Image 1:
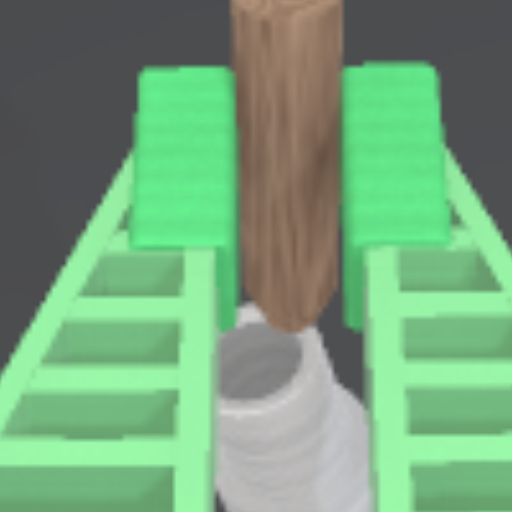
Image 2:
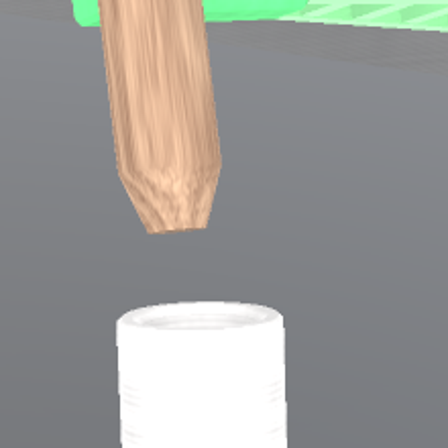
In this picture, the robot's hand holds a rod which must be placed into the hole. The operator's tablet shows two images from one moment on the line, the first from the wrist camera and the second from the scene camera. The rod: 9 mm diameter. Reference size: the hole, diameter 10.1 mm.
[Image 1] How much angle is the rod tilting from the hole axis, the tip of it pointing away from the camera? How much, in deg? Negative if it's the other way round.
5

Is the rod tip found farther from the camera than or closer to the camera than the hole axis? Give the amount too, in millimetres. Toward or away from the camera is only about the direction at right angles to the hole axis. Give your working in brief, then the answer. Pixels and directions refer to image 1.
Image 1: tip at (290, 312), hole at (251, 355)
Image 2: tip at (177, 230), hole at (200, 315)
Let g be the gap along the axis, d the offset away from image 1's camera, and s the offset to the right in image 1
s ≈ 5.2 mm
In image 1 it looks 2.4 mm out along the axis: 0.64 g + 0.76 d - 0.02 s = 2.4
In image 2 it looks 7.4 mm out along the axis: 0.98 g - 0.12 d + 0.14 s = 7.4
Solving: g = 6.5 mm, d = -2.2 mm
Answer: 2.2 mm closer
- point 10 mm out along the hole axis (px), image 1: (226, 294)
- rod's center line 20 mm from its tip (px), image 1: (289, 172)
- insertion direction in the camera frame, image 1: [0.25, 0.68, 0.69]
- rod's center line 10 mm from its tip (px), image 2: (163, 116)
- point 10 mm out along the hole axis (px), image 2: (196, 200)
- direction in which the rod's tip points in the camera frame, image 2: [0.11, 0.99, 0.06]
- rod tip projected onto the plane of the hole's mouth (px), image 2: (180, 305)
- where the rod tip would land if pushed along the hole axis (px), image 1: (306, 352)

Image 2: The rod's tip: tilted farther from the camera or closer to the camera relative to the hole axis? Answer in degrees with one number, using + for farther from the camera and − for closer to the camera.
-12

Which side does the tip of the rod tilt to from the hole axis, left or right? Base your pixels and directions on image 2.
right

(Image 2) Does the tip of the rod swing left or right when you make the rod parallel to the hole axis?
left
